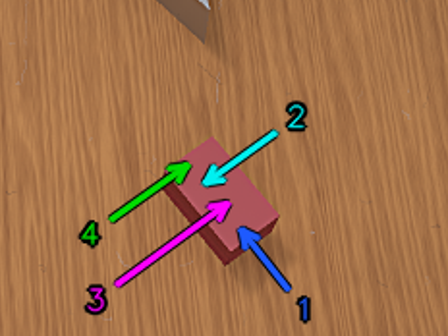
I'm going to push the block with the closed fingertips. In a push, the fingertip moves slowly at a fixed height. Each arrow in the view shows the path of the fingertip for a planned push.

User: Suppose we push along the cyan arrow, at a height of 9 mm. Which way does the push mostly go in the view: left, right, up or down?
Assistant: left

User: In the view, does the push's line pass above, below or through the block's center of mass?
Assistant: Above it

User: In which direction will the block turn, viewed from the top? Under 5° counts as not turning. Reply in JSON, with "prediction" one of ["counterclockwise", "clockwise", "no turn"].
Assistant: {"prediction": "counterclockwise"}
